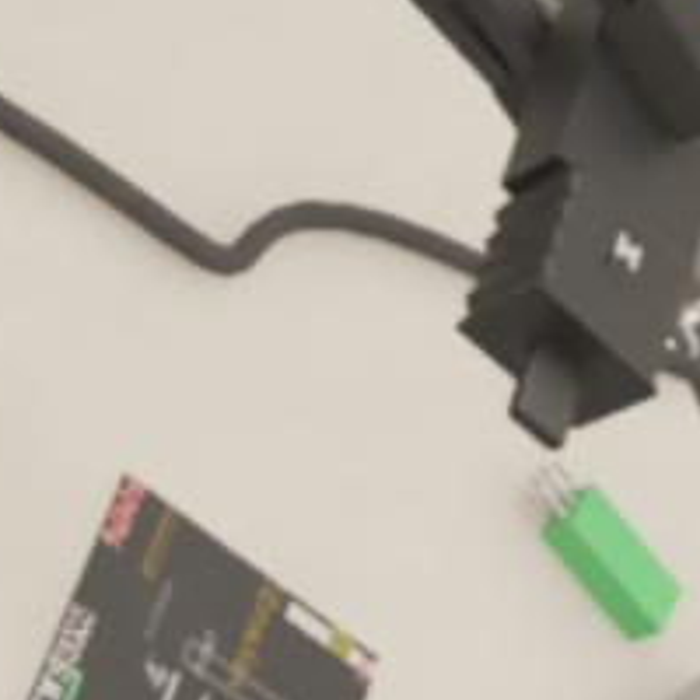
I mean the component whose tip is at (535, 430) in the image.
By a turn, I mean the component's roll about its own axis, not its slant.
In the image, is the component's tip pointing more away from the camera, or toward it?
Toward
